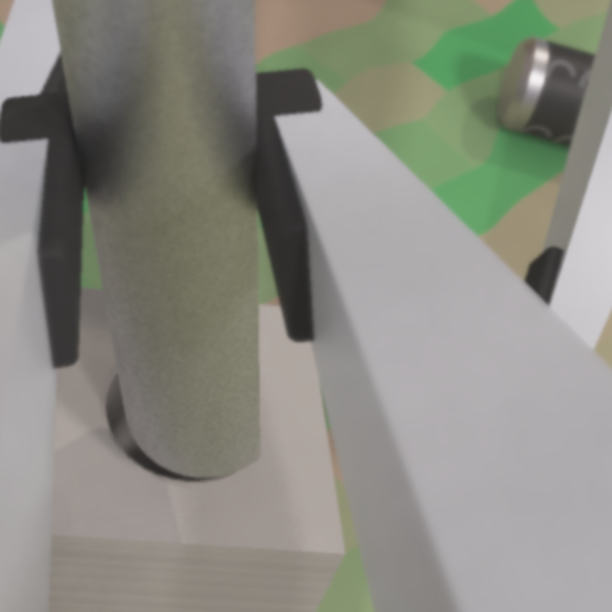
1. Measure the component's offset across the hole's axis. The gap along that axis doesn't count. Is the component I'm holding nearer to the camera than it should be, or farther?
It's nearer than it should be.
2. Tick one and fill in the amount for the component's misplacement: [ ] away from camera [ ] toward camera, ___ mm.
Toward camera, 7.4 mm
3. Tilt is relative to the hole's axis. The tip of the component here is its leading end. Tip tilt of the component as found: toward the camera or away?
As found, the tip is tilted 14° away from the camera.
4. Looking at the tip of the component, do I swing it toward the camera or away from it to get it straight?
Toward
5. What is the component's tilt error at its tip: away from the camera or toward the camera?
The tip is off by 14° away from the camera.
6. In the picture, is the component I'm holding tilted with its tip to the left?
No
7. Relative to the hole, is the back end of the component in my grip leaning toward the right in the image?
No
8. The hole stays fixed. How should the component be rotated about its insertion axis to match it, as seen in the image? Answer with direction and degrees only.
clockwise 3 degrees
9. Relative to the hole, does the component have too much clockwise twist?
No.
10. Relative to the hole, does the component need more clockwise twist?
Yes.
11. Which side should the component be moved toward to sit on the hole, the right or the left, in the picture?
left
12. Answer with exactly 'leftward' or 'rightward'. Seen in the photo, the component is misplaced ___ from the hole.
rightward
